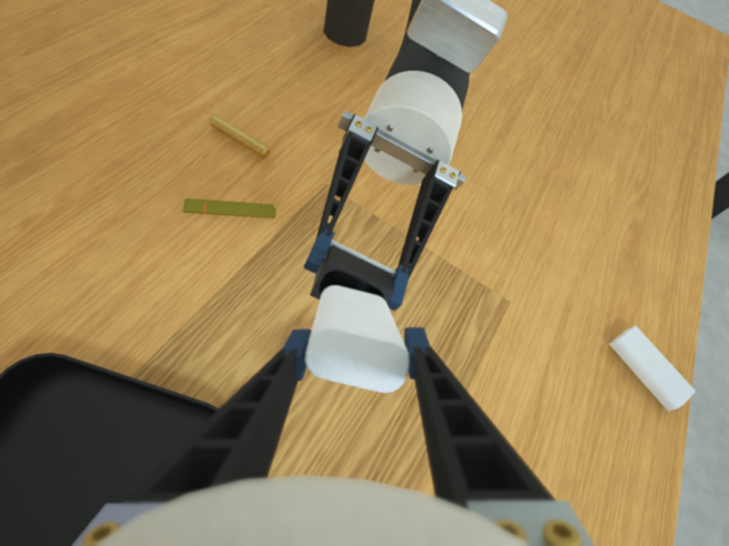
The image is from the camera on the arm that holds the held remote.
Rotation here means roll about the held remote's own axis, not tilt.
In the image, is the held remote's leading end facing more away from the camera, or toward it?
Away

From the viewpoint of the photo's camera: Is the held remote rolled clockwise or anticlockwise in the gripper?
Clockwise

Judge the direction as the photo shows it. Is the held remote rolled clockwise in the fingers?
Yes

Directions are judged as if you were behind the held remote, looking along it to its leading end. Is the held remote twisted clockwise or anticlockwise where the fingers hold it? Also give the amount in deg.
Clockwise, 16 degrees

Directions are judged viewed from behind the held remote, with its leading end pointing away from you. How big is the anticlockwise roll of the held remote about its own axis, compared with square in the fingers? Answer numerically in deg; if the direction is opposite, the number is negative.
-16
